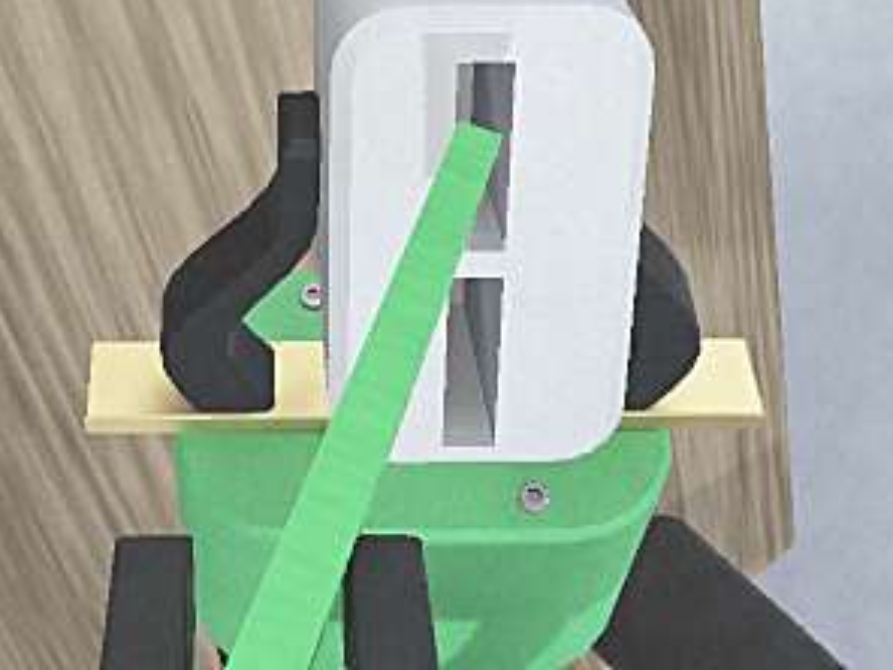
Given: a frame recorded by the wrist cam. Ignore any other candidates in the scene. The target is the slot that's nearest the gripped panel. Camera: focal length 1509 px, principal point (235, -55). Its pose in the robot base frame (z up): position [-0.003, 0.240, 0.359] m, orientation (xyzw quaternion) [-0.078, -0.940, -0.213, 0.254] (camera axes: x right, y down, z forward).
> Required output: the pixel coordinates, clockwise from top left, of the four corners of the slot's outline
(457, 62), (515, 62), (505, 251), (449, 252)
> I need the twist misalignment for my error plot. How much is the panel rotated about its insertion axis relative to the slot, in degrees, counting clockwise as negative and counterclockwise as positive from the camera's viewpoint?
-14°
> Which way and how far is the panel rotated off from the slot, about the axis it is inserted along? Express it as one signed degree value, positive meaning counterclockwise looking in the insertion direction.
-14°
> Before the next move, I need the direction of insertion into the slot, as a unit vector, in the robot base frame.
[-0.52, 0.09, -0.85]
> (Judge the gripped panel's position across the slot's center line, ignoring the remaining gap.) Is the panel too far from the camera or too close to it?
Too close to the camera, by 1 mm.
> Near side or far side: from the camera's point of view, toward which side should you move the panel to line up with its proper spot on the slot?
Far side
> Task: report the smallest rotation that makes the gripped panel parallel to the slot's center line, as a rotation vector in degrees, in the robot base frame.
[0, -18, -2]
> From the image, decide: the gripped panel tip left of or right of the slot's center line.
Left
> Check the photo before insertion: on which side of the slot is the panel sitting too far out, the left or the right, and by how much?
The left, 5 mm
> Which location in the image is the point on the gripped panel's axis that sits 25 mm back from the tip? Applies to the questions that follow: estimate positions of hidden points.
(396, 356)
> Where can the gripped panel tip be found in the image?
(451, 214)
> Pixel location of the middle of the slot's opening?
(482, 159)
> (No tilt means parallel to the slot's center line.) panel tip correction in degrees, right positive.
-18
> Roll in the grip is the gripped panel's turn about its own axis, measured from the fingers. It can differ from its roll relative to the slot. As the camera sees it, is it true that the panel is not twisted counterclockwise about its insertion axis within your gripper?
Yes
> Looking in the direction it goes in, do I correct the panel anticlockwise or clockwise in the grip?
anticlockwise
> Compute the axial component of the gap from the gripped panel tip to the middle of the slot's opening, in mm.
12
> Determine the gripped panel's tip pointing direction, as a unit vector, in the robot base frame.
[-0.76, 0.08, -0.64]
